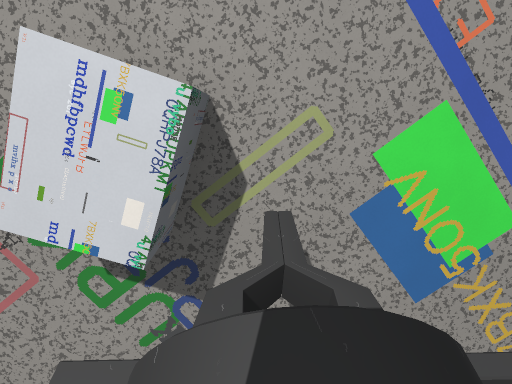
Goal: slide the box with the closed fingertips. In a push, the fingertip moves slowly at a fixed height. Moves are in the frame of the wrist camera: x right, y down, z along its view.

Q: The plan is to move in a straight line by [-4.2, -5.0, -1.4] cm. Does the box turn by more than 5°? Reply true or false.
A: true
